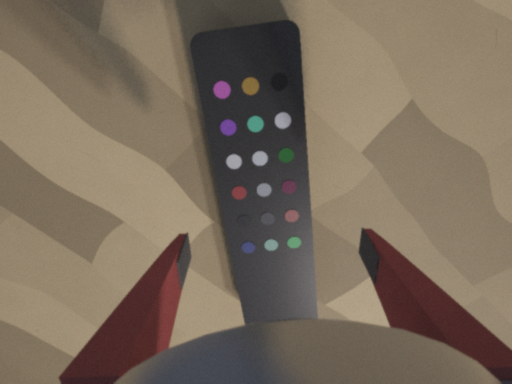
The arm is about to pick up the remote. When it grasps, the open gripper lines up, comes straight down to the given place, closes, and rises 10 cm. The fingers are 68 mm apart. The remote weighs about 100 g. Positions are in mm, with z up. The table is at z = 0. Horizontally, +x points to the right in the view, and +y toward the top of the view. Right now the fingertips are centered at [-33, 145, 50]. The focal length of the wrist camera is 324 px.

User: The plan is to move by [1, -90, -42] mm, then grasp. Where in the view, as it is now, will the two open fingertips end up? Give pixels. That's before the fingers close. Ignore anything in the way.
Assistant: [215, 323] and [322, 321]

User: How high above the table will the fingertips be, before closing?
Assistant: 7 mm

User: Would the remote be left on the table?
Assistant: Yes.
